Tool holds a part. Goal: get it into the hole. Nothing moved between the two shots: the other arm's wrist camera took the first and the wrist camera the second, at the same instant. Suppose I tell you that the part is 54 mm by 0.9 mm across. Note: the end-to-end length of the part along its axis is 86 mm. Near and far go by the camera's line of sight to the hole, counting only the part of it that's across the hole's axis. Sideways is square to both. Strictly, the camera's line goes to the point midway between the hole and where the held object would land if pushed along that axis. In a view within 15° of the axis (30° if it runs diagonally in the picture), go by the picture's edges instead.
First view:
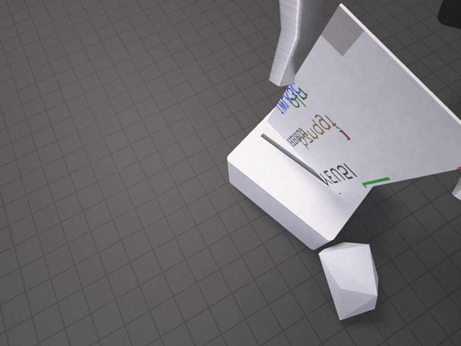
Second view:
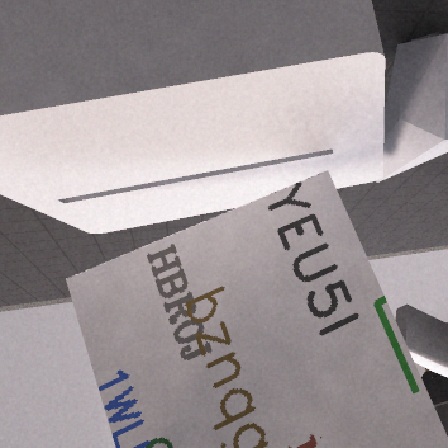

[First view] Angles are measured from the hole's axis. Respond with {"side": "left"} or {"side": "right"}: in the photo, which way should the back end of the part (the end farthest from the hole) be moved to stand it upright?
{"side": "left"}

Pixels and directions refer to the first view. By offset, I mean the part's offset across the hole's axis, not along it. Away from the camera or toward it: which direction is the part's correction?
Away from the camera.

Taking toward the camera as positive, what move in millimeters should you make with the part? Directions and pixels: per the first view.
-1.1 mm

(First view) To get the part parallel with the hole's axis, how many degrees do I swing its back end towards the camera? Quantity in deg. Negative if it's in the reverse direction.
-9

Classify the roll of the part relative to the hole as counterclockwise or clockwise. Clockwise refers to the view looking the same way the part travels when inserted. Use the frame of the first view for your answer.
Clockwise
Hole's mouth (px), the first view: (299, 162)
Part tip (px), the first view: (301, 156)
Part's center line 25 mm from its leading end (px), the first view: (320, 144)
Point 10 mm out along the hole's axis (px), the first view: (303, 154)
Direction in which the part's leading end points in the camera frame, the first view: [-0.09, 0.16, 0.98]
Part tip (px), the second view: (204, 221)
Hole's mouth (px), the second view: (199, 176)
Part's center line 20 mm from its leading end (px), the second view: (239, 315)
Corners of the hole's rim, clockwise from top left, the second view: (57, 199), (332, 148), (333, 153), (64, 203)
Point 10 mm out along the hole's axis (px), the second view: (203, 222)
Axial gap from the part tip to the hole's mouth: 9.4 mm
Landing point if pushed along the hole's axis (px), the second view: (201, 177)
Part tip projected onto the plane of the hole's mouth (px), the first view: (298, 163)

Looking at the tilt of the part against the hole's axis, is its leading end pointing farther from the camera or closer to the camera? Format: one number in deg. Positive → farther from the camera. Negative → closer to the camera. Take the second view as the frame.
-1

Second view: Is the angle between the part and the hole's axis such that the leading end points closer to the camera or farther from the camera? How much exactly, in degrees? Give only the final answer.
1° closer
